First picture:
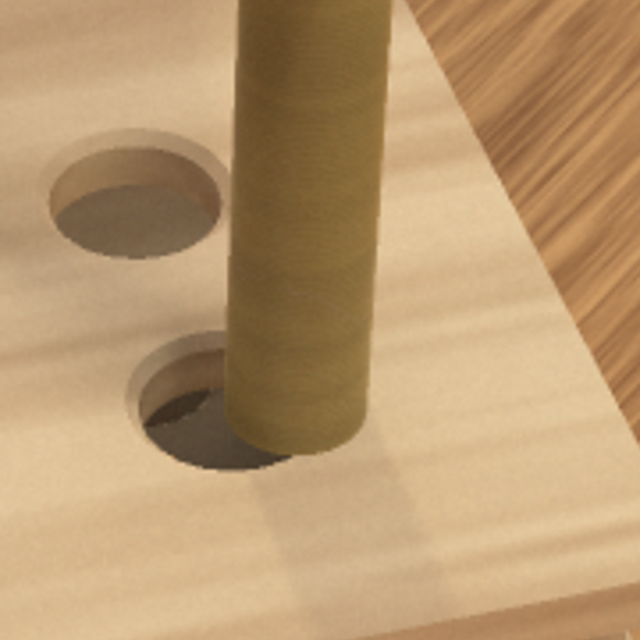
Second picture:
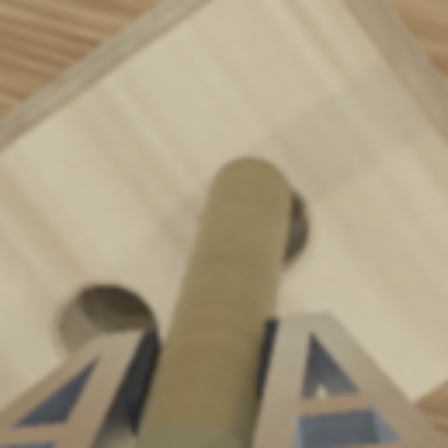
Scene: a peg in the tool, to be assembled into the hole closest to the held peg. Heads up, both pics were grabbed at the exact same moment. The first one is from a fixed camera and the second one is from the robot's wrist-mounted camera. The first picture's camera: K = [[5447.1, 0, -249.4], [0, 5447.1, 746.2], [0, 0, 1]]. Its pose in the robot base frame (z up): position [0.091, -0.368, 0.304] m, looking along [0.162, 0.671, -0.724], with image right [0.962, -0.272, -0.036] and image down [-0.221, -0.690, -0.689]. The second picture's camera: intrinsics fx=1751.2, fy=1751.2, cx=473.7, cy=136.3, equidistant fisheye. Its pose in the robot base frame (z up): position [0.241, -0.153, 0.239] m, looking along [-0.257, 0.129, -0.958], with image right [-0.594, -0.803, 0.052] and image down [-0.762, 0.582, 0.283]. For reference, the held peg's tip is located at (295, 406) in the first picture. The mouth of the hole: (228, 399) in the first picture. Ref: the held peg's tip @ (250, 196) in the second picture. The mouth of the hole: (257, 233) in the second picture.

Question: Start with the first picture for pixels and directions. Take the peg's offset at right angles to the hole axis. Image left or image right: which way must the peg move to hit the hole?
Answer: Image left

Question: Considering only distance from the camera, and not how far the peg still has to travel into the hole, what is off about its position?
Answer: It is too close to the camera

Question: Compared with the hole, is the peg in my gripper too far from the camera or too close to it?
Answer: It's too close to the camera.
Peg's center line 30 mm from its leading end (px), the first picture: (311, 81)
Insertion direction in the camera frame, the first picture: [0.04, 0.69, 0.72]

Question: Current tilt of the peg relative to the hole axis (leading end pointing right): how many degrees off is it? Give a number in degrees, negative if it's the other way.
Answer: 0
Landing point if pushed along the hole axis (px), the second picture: (250, 196)
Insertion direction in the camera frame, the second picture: [-0.05, -0.28, 0.96]
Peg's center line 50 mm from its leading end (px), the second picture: (214, 362)
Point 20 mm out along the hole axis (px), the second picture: (245, 292)
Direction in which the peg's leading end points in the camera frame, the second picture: [-0.05, -0.28, 0.96]
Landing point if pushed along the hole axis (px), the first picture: (295, 408)
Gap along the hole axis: 0.1 mm

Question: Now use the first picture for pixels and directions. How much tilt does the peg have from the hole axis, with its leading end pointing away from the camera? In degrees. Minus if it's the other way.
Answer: 0

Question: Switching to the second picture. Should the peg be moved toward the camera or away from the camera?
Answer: away from the camera

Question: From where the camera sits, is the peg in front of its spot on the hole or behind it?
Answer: in front
